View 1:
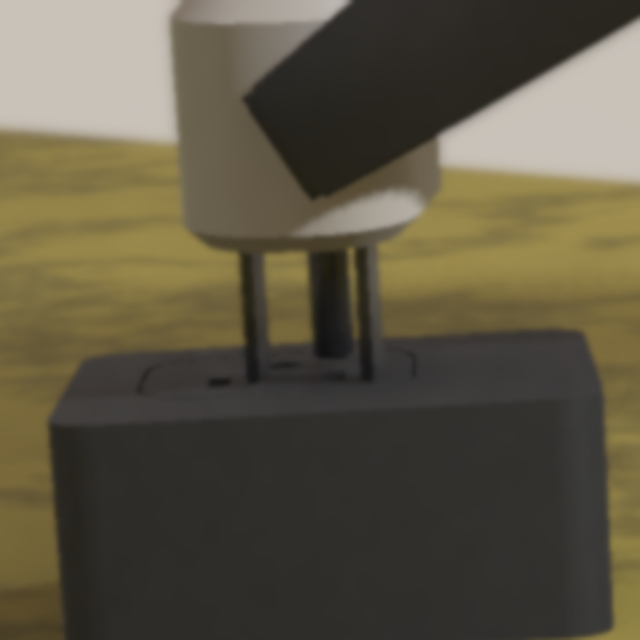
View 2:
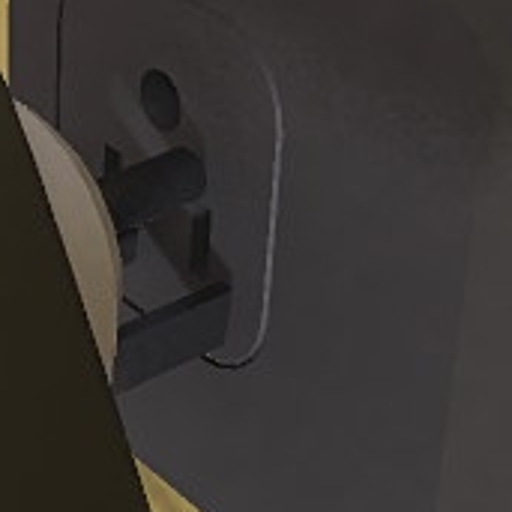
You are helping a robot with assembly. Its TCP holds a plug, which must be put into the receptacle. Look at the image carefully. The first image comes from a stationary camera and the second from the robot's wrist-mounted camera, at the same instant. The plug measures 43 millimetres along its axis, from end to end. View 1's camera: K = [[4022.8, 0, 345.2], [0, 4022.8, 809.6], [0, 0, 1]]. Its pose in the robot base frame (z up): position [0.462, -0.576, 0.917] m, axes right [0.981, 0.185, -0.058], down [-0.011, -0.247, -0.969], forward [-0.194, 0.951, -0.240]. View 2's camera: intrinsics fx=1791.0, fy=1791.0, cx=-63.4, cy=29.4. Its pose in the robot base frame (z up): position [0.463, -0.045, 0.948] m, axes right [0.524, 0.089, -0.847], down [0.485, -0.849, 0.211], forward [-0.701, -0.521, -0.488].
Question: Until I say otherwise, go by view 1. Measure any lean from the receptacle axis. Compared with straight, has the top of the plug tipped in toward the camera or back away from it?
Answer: It has tipped 4 degrees in toward the camera.
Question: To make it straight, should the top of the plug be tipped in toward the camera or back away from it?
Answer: It should be tipped 4 degrees back away from the camera.
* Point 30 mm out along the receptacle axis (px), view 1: [261, 102]
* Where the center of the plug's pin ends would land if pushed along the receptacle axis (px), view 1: [324, 374]
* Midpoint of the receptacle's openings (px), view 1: [278, 372]
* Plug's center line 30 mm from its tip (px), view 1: [308, 96]
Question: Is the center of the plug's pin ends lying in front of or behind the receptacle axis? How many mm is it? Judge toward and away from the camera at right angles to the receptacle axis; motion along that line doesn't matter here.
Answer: In front, 4 mm
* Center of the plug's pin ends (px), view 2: [185, 224]
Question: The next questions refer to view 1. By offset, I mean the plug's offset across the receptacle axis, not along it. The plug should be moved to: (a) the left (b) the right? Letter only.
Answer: a
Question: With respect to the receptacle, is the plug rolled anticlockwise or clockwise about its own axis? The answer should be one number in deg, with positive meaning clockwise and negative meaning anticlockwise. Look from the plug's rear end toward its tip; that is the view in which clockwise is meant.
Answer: +10
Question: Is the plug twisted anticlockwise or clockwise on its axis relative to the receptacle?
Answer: Clockwise
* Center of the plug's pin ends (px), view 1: [324, 367]
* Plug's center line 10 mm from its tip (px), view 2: [93, 263]
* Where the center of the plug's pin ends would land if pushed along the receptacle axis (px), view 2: [193, 222]
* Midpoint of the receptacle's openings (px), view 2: [157, 160]
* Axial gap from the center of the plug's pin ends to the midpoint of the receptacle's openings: 1 mm
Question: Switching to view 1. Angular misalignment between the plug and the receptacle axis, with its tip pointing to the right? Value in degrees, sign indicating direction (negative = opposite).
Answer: 0
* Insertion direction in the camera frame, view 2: [0.85, -0.21, 0.49]
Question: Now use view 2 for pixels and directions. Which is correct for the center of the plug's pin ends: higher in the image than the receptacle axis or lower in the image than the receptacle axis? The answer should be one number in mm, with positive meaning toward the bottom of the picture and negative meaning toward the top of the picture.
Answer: +6
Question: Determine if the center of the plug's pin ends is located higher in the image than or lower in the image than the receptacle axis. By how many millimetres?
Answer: Lower, 6 mm
